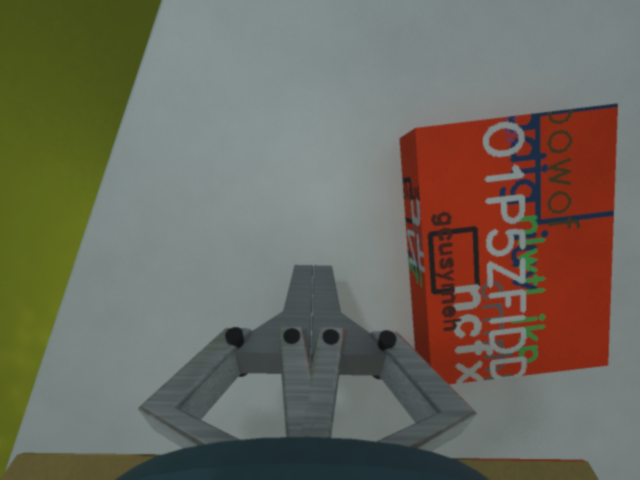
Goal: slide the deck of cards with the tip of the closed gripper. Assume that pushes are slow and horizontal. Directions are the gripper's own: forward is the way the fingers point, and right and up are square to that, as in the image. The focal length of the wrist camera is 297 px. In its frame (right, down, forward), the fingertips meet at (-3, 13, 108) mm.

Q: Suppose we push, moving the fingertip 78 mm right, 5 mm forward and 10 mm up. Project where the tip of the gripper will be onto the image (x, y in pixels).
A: (530, 250)

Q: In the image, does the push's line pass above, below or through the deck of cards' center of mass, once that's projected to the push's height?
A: Through it

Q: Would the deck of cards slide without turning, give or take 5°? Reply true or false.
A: true

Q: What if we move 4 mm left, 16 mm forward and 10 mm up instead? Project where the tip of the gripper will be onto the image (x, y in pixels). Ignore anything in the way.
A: (303, 227)

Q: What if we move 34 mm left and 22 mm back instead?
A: (197, 324)

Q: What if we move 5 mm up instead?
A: (313, 265)

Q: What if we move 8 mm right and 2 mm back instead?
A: (336, 280)

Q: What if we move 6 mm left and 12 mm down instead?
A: (297, 297)

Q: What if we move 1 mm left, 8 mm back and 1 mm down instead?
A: (309, 292)
